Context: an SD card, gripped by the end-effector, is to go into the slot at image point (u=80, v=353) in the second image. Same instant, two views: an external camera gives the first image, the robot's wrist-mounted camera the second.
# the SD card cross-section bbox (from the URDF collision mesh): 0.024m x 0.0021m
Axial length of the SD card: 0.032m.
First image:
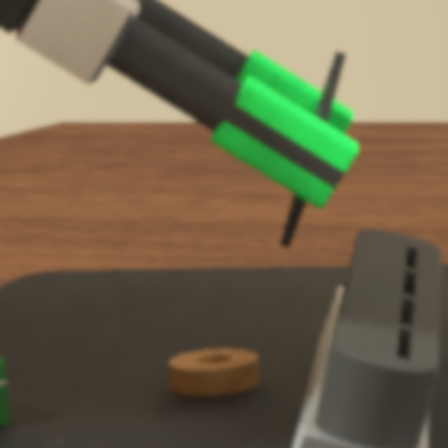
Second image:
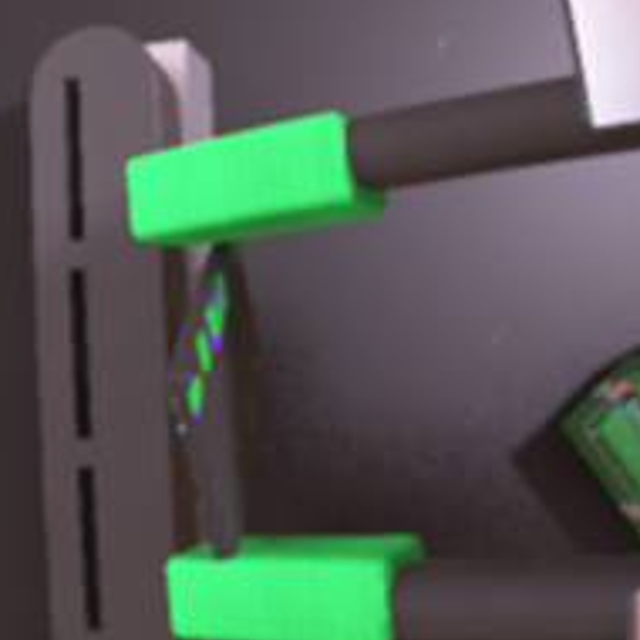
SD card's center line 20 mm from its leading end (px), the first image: (317, 132)
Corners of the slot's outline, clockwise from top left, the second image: (68, 268), (85, 267), (92, 439), (75, 439)
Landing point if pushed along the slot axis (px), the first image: (278, 285)
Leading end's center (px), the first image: (292, 225)
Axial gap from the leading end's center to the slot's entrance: 12.1 mm
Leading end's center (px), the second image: (244, 312)
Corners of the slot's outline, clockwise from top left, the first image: (402, 297), (414, 300), (412, 326), (399, 323)
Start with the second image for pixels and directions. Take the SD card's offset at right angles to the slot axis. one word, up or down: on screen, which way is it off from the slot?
up
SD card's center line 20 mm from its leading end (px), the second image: (221, 407)
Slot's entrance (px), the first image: (407, 311)
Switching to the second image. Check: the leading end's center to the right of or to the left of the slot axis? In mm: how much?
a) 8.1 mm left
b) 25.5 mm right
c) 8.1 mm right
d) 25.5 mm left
b
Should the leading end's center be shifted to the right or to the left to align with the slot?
Left
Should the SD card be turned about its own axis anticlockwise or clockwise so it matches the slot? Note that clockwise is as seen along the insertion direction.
Clockwise
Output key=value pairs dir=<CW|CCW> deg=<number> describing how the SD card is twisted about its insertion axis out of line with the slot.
dir=CCW deg=3
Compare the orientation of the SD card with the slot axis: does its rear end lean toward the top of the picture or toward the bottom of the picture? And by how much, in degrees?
32° down
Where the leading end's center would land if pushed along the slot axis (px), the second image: (258, 316)
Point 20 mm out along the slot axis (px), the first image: (432, 212)
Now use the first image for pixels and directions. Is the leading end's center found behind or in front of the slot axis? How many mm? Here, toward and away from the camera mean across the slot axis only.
4.2 mm in front
